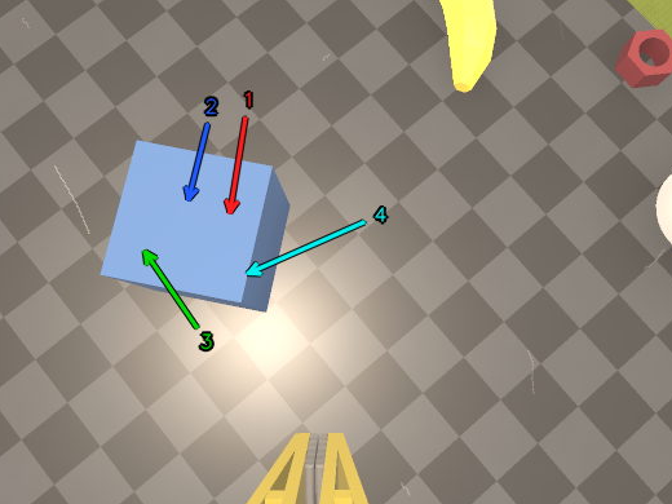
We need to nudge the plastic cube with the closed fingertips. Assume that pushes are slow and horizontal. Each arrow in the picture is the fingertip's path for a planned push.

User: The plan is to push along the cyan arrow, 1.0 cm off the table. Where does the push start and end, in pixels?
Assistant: From [363, 222] to [248, 273]

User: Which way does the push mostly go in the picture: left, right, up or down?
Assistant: left

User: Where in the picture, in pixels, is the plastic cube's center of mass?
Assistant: [208, 235]

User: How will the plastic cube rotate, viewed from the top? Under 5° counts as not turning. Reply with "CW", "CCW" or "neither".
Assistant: CW
